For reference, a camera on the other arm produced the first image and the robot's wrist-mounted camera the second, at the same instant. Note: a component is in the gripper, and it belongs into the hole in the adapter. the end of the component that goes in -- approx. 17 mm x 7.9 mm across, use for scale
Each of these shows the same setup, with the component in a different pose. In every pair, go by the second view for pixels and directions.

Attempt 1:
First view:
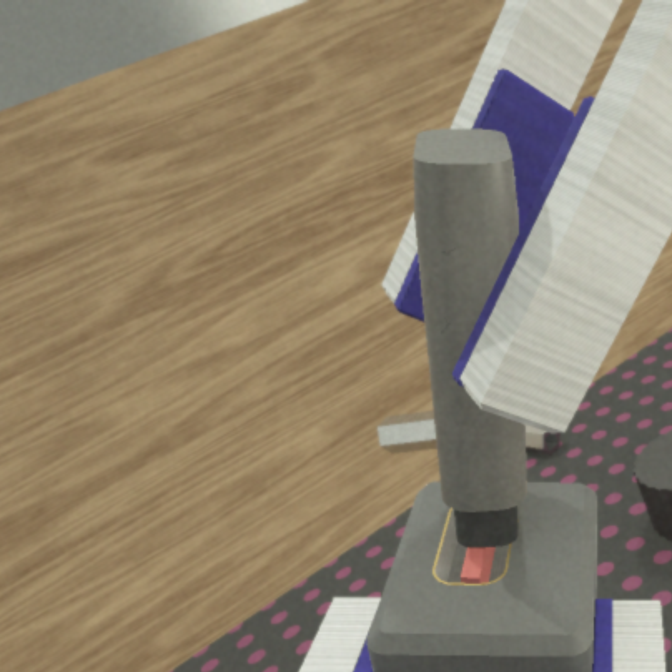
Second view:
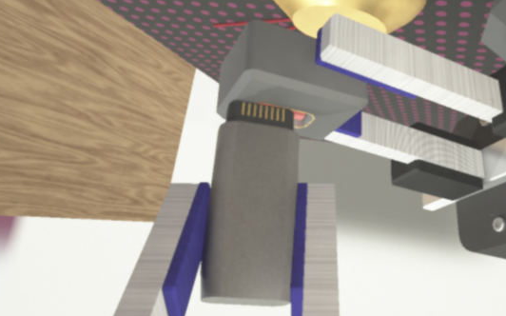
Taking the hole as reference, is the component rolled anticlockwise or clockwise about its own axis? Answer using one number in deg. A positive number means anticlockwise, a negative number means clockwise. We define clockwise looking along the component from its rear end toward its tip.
10

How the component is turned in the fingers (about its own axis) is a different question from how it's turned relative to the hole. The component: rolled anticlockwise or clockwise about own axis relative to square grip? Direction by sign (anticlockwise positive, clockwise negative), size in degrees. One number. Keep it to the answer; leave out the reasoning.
-18

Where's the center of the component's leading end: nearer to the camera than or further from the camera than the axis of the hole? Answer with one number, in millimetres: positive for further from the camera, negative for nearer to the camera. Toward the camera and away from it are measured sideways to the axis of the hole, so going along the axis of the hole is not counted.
-2

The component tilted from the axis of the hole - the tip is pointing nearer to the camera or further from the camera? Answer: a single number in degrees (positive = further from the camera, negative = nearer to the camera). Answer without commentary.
2

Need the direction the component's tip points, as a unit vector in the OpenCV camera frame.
[0.00, -0.88, 0.48]

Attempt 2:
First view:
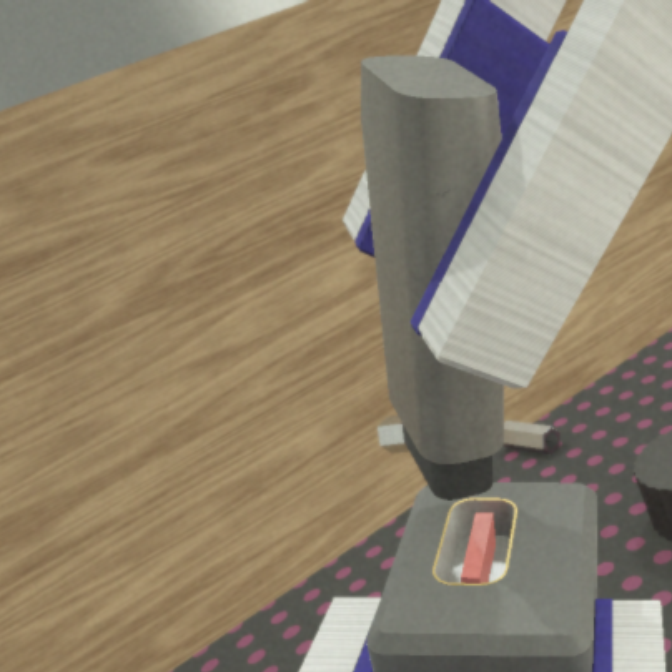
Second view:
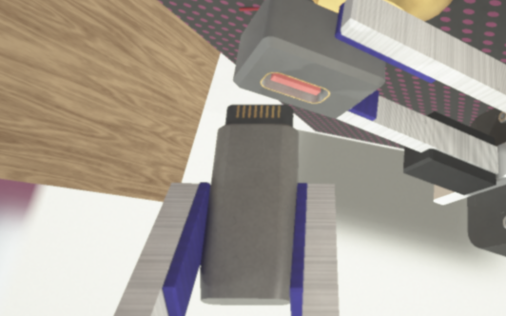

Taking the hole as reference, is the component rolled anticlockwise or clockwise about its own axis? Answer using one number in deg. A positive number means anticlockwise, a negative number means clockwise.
28

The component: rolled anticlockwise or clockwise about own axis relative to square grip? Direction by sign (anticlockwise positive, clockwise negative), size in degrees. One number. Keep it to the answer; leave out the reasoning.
0

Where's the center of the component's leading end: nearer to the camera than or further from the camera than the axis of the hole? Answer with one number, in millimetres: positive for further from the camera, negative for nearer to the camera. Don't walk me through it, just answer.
2

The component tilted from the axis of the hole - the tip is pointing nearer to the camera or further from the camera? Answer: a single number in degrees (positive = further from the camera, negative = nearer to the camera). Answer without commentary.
3

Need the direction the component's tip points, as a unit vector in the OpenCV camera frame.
[0.00, -0.88, 0.48]

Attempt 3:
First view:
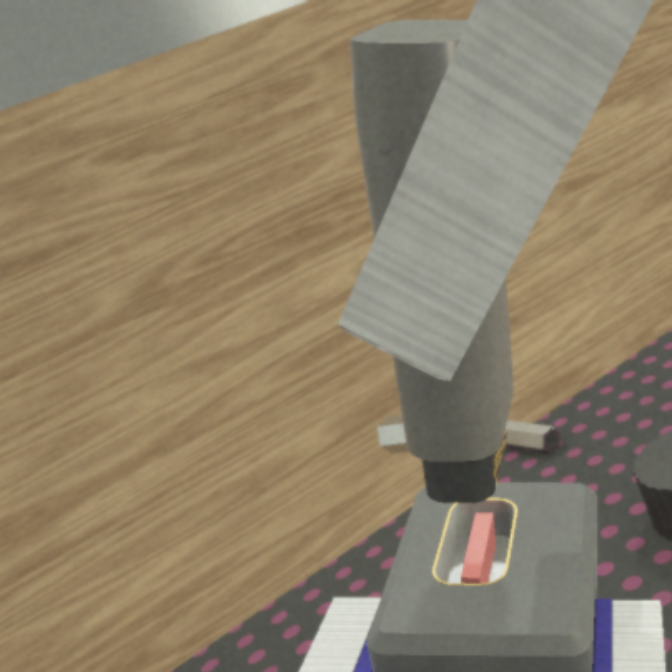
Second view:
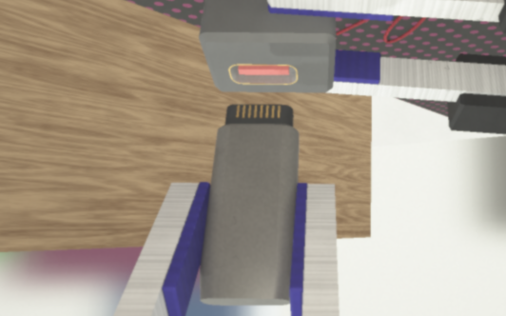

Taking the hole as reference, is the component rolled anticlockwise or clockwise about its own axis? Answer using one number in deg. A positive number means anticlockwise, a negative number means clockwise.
0

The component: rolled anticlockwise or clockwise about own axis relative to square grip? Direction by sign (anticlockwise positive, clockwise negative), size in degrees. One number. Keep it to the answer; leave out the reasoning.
0

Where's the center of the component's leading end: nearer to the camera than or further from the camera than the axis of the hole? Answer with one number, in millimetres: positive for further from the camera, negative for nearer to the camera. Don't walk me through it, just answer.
0

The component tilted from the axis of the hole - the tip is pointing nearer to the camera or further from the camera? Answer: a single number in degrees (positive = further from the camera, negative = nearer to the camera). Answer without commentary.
0

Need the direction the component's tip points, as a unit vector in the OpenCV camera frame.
[0.00, -0.88, 0.48]

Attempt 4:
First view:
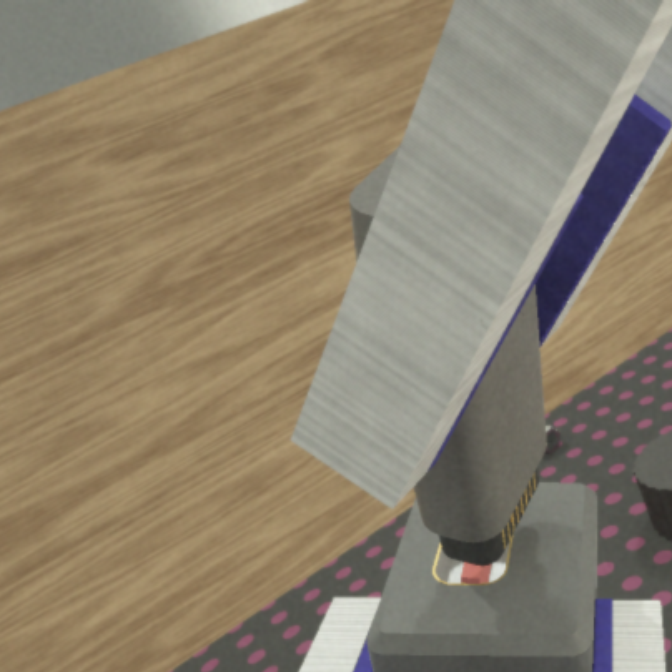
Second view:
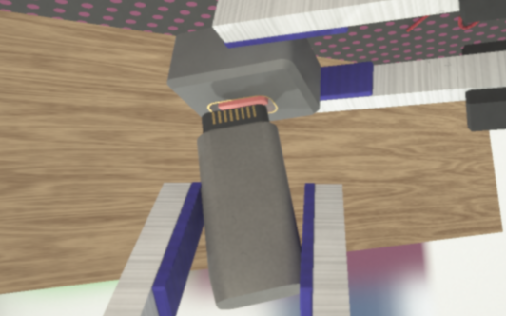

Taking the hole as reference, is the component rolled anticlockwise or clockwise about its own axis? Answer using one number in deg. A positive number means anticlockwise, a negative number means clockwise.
-17

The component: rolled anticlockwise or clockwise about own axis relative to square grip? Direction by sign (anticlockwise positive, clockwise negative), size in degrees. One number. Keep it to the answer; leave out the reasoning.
0

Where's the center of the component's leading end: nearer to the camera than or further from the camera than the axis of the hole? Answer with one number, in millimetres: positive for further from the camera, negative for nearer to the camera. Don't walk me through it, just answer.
-2

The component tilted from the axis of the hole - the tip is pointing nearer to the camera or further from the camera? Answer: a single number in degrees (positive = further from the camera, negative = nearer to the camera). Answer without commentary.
6

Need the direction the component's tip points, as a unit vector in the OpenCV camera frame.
[-0.22, -0.82, 0.53]

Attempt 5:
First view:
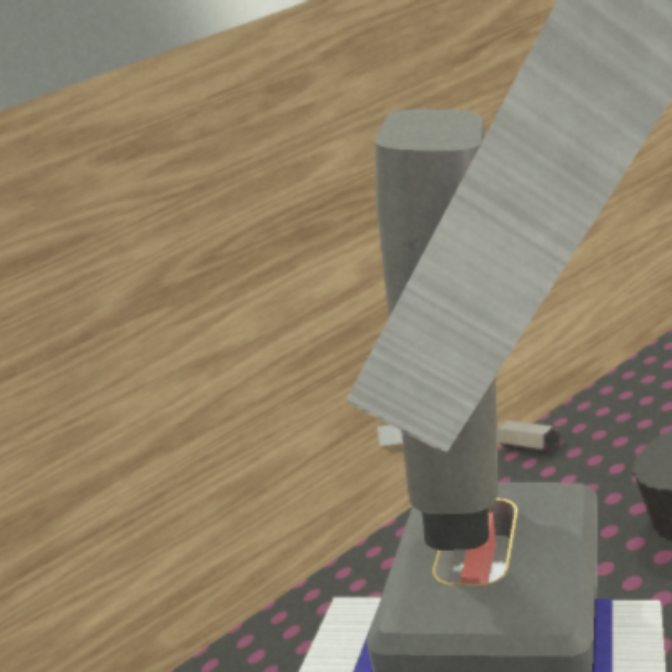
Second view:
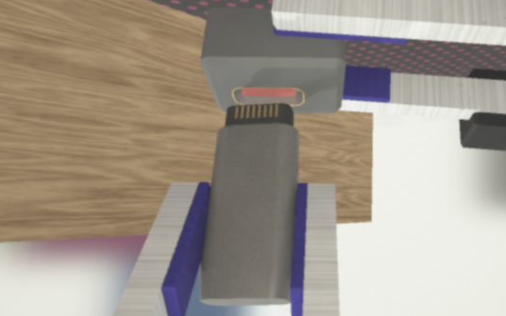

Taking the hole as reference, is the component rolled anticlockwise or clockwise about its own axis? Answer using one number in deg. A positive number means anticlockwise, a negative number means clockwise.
7

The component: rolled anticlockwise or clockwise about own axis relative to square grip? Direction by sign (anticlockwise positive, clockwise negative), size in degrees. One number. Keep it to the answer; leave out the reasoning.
7

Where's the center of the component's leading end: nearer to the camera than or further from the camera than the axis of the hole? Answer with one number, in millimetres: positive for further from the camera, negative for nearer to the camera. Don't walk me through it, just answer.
3

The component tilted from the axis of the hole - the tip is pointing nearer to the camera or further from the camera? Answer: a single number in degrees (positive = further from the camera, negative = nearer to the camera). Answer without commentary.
2

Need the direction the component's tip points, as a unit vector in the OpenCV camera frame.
[0.00, -0.88, 0.48]
